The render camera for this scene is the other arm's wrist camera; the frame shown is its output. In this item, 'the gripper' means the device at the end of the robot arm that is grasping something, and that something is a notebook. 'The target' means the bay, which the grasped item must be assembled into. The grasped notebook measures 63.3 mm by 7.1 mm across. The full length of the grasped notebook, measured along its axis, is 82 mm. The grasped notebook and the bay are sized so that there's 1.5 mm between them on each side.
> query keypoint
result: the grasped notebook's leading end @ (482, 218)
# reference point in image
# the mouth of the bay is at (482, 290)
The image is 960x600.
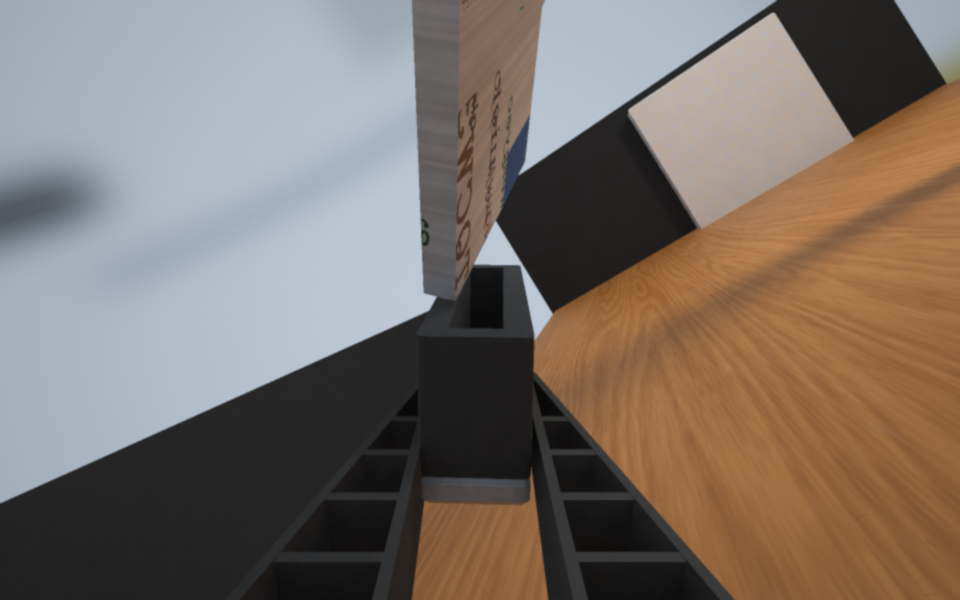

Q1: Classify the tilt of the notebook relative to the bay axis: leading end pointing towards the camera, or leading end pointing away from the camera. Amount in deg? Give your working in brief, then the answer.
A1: If it were straight, the notebook would be seen about 86° from end-on
It's seen about 56° from end-on
Its back end leans 86 - 56 = 30° towards the camera, so its leading end points away from the camera
=> 30 deg away
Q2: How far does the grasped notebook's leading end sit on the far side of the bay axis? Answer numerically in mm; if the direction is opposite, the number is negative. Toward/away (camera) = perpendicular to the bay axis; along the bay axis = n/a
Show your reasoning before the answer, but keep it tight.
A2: Leading end at (482, 218), bay at (482, 290)
Gap along the axis ≈ 16.4 mm
Pushed straight in, it lands at (482, 282)
Its miss has a component of 7.9 px away from the camera
Scale that way ≈ 0.8 px/mm
Offset = 7.9 / 0.8 = 9.9 mm
=> 9.9
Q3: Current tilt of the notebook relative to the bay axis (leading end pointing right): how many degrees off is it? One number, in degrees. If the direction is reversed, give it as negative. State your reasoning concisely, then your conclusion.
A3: Leading end at (482, 218)
30 mm back along its center line: (488, 101)
If it were straight, that would be at (483, 92)
The difference has a component of 5.5 px right
At about 4.41 px/mm, that's 5.5 / 4.41 = 1.2 mm
Its back end leans asin(1.2 / 30) = 2° that way, so its leading end points left
=> -2
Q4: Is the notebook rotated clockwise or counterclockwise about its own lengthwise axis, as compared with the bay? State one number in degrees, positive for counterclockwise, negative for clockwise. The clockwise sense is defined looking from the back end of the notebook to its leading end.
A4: -14
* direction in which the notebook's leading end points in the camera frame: [-0.04, 0.73, 0.68]
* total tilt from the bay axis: 30 deg
